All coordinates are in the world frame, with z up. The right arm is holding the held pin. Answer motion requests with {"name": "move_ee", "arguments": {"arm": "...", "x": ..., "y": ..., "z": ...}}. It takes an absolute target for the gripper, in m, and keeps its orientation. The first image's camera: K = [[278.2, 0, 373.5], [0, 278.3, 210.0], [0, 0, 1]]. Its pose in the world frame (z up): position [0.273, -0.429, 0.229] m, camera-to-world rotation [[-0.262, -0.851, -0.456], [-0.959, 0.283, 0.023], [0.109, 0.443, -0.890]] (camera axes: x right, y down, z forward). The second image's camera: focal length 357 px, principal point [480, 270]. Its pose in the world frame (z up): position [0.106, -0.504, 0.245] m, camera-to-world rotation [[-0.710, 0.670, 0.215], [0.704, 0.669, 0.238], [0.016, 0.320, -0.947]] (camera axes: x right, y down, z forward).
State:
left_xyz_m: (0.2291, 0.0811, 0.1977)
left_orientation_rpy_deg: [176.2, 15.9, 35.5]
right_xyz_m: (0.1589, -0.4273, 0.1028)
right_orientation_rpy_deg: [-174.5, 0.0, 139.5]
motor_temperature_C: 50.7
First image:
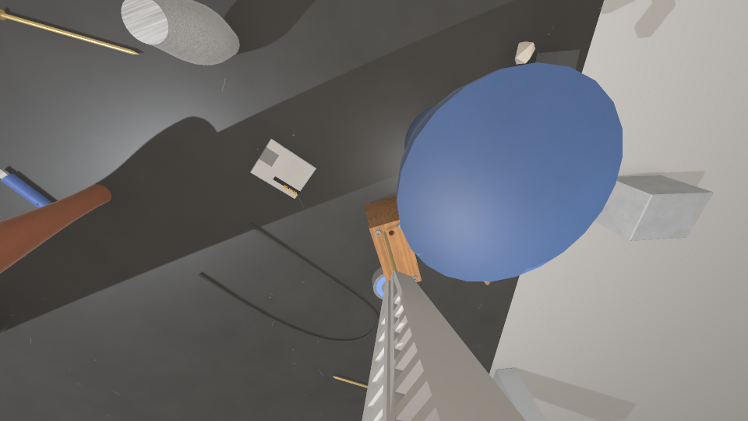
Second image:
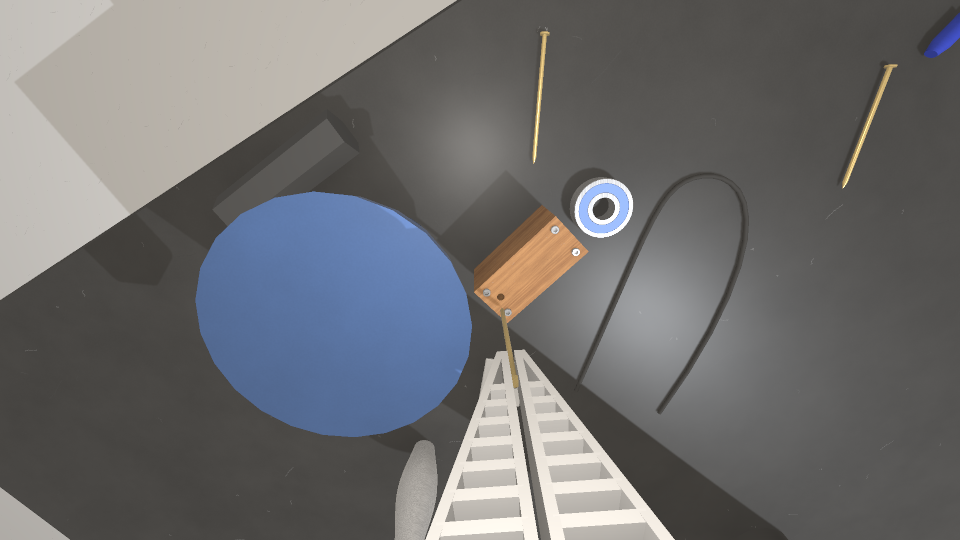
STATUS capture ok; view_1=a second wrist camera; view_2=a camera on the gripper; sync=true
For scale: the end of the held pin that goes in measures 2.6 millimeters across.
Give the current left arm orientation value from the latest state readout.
[176.2, 15.9, 35.5]
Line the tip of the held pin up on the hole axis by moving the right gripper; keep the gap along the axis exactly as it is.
{"name": "move_ee", "arguments": {"arm": "right", "x": 0.1547, "y": -0.4325, "z": 0.1028}}
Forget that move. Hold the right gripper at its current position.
{"name": "move_ee", "arguments": {"arm": "right", "x": 0.1589, "y": -0.4273, "z": 0.1028}}
